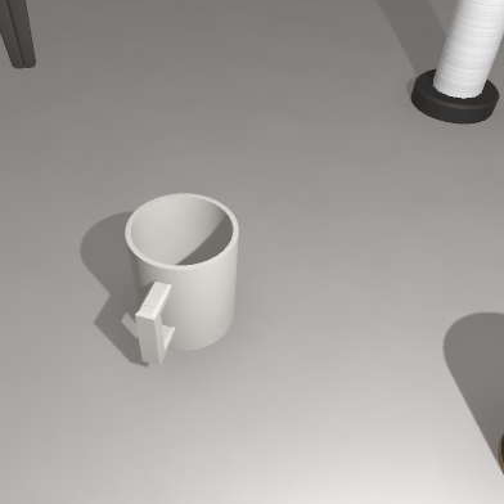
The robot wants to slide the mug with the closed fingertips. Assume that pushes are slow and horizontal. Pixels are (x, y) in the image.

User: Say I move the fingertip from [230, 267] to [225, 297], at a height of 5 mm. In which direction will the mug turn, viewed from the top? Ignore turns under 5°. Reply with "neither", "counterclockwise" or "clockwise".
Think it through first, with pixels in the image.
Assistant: In the image, it goes mostly down.
The center of mass is at [181, 285]. Projected to the push's height, it's at [183, 313].
The push's line passes right of the center of mass.
Pushing down, right of the center of mass, turns it clockwise.
Answer: clockwise
